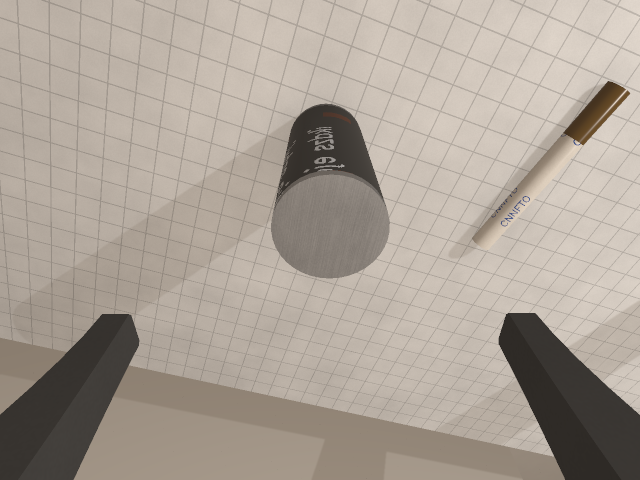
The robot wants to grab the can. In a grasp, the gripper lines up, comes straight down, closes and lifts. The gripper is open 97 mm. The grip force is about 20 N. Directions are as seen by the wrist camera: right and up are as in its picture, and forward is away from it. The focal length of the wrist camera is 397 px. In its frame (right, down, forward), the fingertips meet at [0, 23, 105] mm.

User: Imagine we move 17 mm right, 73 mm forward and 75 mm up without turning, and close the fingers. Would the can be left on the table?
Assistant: Yes.
